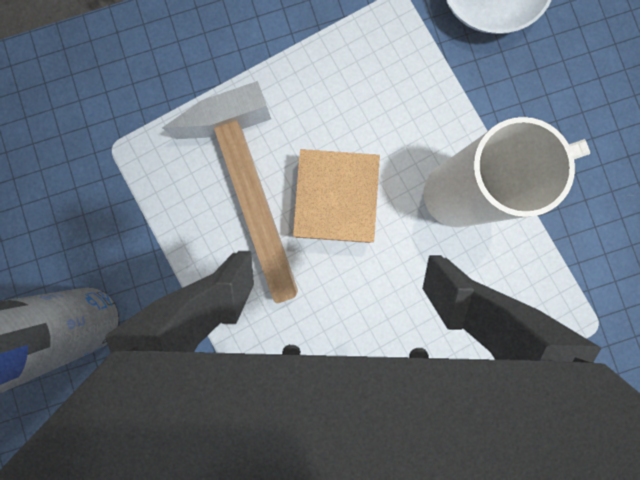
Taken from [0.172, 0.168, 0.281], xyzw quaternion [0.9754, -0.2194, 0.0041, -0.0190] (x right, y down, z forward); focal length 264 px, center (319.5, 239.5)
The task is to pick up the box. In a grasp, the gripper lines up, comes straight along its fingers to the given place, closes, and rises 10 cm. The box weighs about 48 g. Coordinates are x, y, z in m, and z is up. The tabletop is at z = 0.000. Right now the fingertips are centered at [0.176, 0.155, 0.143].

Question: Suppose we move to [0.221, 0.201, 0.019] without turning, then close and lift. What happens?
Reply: A finger hits the box on the way in.

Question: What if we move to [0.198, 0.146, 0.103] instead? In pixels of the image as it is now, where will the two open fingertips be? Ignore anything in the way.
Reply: [302, 262] and [435, 265]

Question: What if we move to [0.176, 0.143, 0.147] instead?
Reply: [261, 290] and [438, 294]

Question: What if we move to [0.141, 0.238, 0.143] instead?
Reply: [126, 154] and [295, 158]

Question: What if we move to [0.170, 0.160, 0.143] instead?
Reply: [238, 264] and [410, 268]

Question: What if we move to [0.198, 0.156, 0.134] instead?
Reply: [291, 248] and [452, 252]

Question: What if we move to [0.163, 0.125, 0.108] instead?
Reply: [267, 315] and [405, 318]

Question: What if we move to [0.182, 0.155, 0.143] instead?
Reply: [262, 263] and [434, 267]

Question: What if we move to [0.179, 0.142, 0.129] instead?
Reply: [273, 284] and [429, 288]
